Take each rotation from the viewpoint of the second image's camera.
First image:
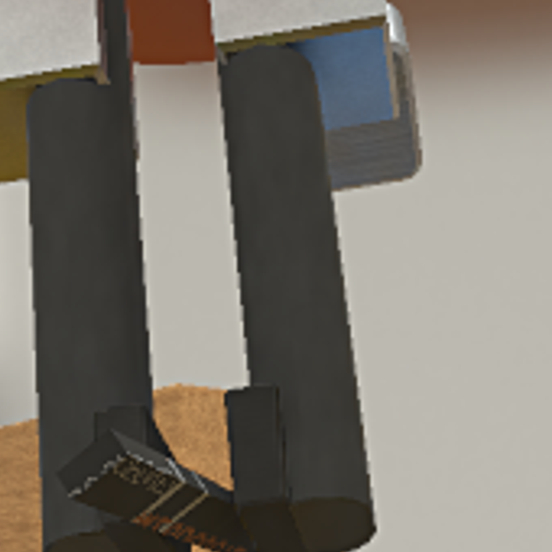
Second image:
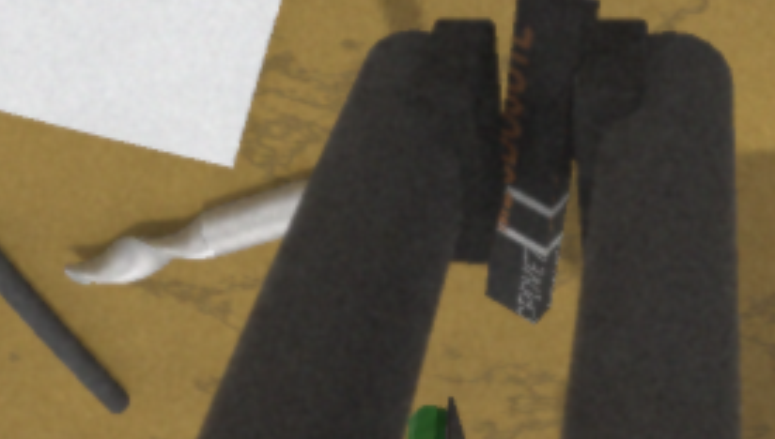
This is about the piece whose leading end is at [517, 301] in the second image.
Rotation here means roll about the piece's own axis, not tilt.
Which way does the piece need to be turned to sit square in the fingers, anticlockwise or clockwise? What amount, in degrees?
anticlockwise, 28 degrees
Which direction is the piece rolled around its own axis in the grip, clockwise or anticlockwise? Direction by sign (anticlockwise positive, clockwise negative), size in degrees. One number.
-28
